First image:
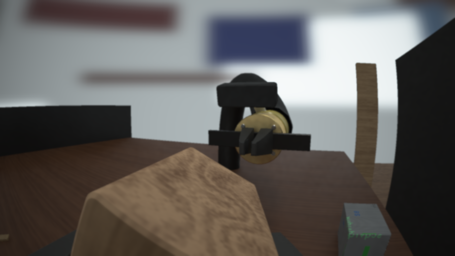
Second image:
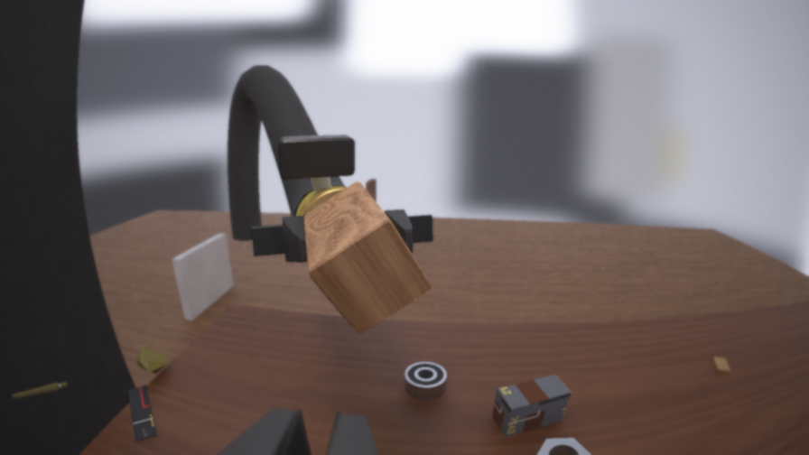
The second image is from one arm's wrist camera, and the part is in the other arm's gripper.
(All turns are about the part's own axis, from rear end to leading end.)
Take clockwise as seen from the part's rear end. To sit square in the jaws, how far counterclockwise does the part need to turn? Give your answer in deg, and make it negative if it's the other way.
31
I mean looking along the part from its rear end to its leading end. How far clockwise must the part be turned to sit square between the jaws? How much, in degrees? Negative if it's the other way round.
-31
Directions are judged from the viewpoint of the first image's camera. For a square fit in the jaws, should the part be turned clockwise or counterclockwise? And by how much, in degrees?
Counterclockwise, 31°
